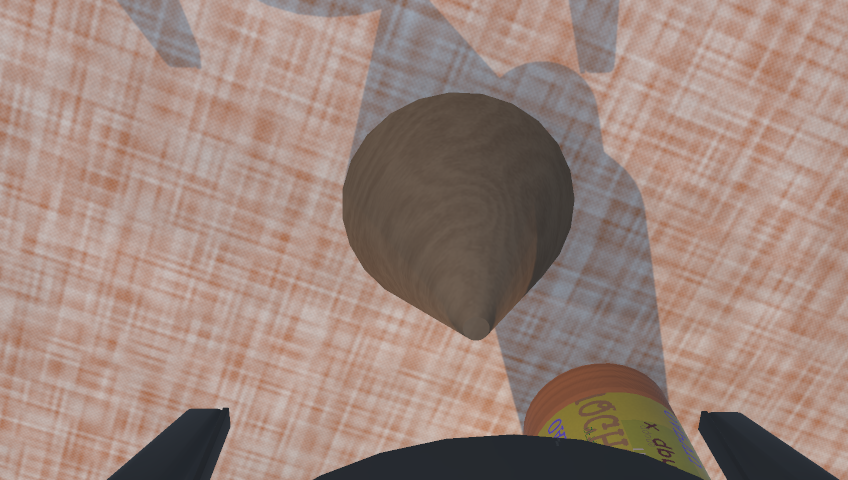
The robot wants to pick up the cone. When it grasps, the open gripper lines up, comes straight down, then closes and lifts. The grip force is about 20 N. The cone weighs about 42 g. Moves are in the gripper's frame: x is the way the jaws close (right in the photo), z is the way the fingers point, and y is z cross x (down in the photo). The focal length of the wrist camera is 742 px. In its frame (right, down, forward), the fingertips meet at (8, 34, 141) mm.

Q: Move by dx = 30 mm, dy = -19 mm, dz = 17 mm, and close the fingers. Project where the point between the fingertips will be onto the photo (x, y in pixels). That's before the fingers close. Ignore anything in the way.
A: (614, 290)

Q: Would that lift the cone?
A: Yes.
